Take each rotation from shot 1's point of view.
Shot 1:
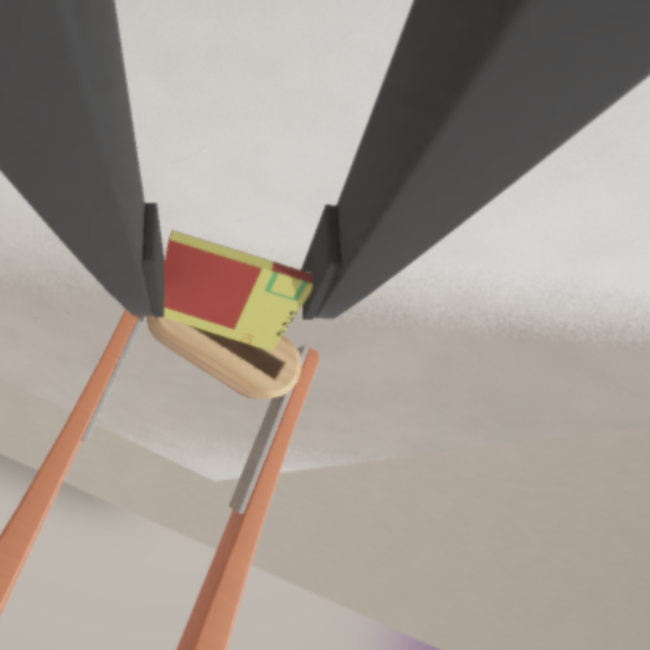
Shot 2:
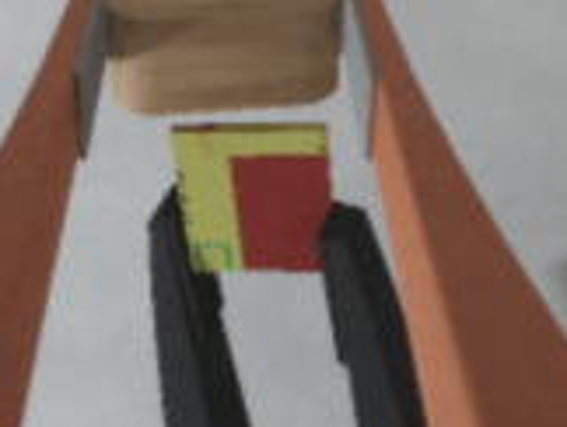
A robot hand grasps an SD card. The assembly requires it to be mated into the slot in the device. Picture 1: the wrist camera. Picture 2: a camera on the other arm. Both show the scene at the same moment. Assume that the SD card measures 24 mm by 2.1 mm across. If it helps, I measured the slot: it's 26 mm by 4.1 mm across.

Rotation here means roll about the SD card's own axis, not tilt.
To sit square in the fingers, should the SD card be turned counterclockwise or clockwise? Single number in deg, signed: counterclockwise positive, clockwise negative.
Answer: 15
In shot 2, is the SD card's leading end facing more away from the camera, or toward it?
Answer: toward
